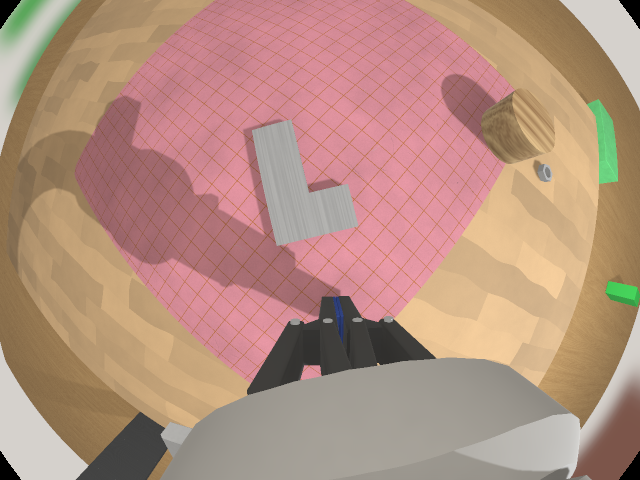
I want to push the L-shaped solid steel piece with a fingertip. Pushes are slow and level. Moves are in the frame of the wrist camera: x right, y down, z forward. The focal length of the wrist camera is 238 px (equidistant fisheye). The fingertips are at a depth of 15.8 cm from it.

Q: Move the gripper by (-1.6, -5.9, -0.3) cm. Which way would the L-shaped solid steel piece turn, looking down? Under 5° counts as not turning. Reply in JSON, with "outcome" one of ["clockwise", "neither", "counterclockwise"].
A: {"outcome": "neither"}

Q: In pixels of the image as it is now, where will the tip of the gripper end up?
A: (312, 222)
